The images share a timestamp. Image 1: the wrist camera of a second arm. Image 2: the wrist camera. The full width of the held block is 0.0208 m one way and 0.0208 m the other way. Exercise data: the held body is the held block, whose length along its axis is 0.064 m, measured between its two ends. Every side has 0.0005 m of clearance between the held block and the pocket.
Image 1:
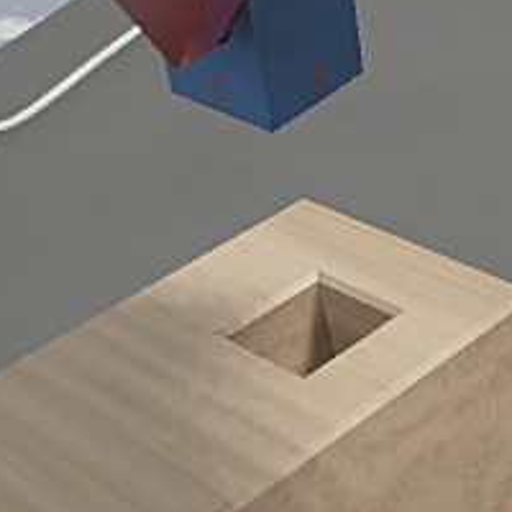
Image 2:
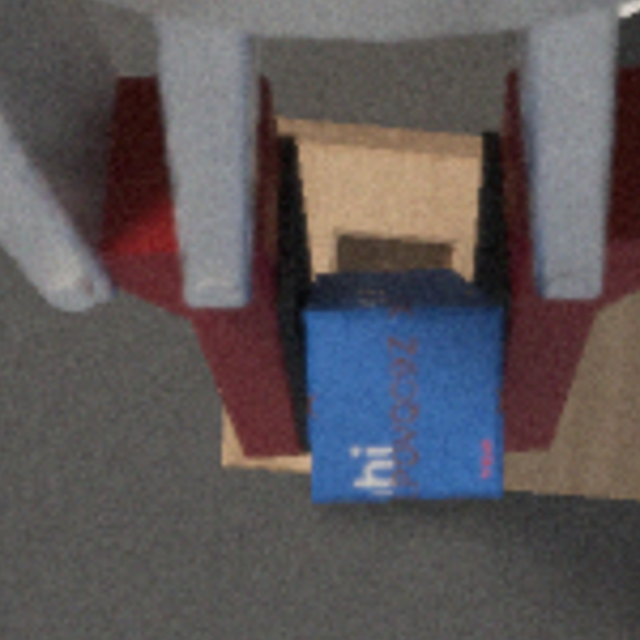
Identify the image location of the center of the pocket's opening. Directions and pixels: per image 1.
(309, 321)
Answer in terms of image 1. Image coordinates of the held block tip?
(269, 87)
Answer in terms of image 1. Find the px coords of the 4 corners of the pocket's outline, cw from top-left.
(223, 332), (315, 274), (395, 311), (302, 373)
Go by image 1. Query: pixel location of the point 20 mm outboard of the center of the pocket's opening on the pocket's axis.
(285, 225)
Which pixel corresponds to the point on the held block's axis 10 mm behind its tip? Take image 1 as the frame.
(259, 28)
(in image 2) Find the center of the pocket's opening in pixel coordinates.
(391, 297)
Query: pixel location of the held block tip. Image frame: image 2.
(386, 337)
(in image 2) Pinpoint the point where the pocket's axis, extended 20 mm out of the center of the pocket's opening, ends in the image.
(391, 321)
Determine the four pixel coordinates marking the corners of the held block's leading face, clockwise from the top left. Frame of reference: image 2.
(323, 277), (446, 274), (449, 395), (327, 399)
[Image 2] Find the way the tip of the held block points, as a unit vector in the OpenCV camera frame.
[-0.05, -0.13, 0.99]
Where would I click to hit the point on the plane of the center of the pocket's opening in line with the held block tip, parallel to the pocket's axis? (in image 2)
(386, 278)
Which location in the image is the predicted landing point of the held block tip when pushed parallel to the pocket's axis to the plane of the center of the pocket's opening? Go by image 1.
(327, 324)
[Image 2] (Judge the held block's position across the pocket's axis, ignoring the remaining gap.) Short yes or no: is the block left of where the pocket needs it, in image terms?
Yes
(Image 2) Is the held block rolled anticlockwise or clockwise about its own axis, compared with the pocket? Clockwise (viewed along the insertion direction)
Anticlockwise
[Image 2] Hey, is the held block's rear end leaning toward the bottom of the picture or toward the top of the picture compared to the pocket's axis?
Up
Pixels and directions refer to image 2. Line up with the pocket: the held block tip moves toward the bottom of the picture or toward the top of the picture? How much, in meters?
0.004 m down
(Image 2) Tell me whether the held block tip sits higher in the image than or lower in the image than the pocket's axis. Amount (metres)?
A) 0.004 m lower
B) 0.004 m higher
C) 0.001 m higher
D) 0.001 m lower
B
